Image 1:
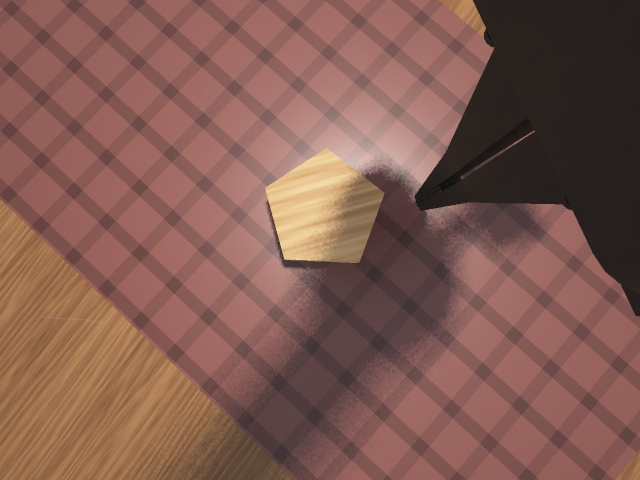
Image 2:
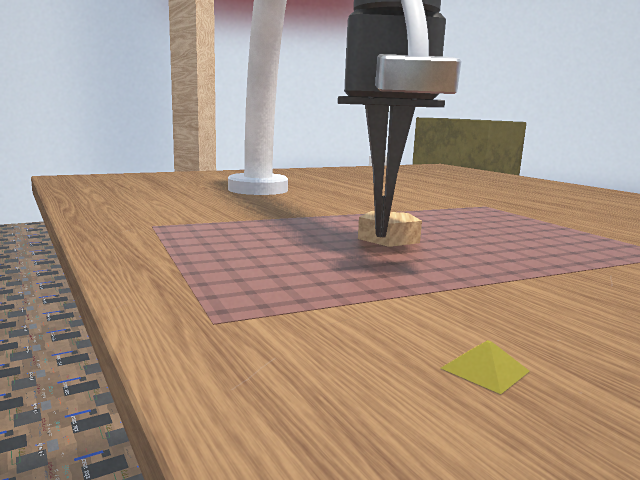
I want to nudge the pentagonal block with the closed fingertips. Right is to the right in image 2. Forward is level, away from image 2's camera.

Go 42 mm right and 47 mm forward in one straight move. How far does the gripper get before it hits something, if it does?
About 21 mm
